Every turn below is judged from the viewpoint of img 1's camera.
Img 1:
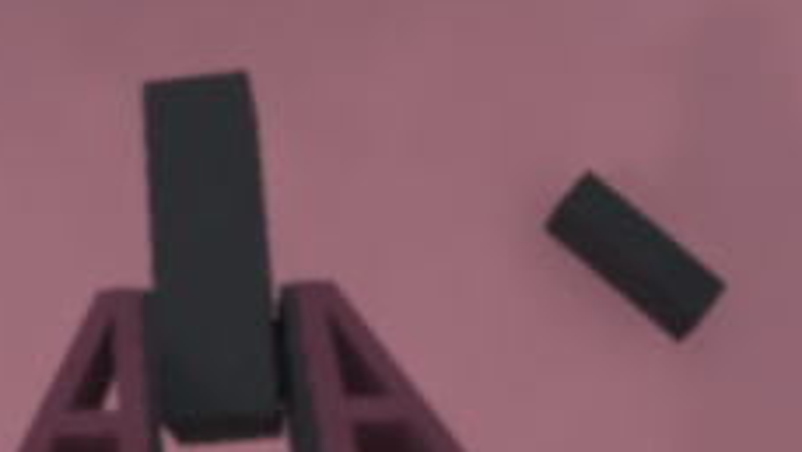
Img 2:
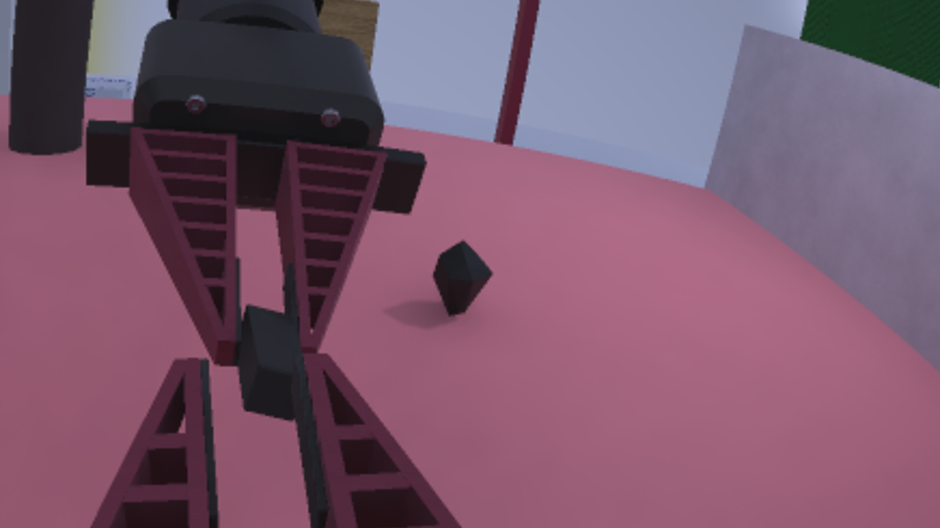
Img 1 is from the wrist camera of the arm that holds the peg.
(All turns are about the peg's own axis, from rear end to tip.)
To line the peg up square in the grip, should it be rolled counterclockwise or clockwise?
Clockwise

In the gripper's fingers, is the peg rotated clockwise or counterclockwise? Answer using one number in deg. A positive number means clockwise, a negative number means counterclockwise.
-10

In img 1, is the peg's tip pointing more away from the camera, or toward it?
Away
